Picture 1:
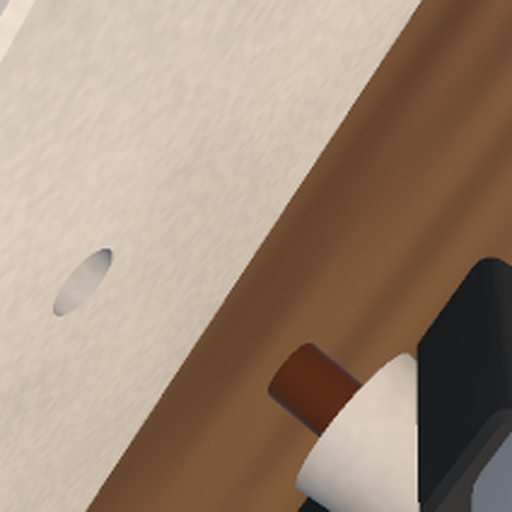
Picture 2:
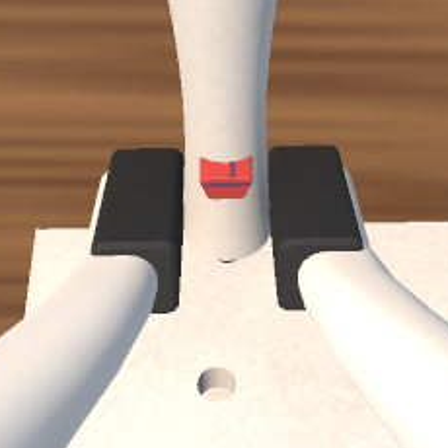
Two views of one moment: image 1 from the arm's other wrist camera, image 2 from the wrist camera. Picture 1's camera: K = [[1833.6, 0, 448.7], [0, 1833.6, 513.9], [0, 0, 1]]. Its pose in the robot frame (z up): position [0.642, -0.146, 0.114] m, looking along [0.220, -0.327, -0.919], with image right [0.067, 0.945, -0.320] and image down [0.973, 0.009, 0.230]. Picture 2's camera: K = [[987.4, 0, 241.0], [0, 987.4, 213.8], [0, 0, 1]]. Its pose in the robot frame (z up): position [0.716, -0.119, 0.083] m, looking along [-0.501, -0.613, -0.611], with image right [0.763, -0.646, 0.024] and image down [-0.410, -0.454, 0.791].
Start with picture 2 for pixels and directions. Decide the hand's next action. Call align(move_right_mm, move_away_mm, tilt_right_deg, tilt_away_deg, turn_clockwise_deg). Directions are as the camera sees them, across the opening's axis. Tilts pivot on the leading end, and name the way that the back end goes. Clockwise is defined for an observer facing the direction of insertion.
align(-1.7, -12.8, 0, 0, 0)
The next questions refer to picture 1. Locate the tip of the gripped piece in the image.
[289, 368]
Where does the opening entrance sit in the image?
[83, 282]
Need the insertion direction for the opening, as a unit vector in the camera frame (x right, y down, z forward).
[-0.76, -0.64, 0.11]
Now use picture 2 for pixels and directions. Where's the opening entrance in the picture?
[216, 384]
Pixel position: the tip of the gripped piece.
[227, 249]
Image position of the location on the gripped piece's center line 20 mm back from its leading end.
[225, 130]
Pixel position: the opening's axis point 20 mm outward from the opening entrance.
[212, 286]
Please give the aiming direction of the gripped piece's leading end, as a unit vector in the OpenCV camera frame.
[0.00, 0.61, 0.79]
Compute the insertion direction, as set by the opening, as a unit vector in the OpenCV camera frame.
[0.00, 0.61, 0.79]
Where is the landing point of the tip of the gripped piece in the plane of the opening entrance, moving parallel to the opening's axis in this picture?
[228, 289]
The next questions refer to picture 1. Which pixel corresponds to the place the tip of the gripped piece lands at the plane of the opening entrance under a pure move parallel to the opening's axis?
[180, 277]
